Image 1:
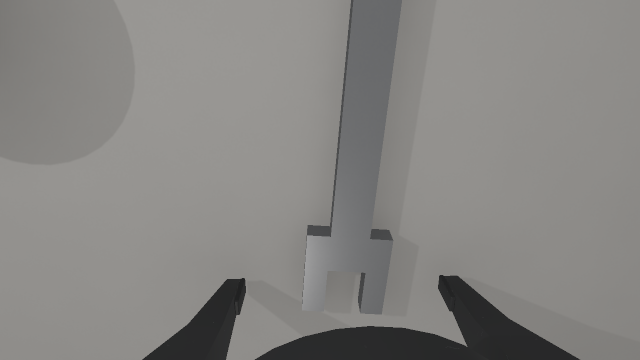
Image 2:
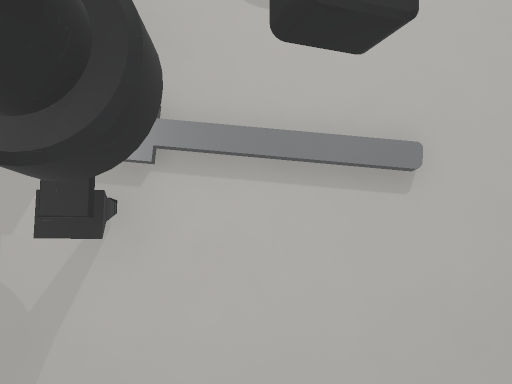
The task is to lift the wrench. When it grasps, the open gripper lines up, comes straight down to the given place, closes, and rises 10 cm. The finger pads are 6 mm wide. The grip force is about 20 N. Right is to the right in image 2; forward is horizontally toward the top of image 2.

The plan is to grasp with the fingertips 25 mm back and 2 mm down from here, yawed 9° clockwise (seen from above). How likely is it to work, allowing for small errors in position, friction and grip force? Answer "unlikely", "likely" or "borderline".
unlikely
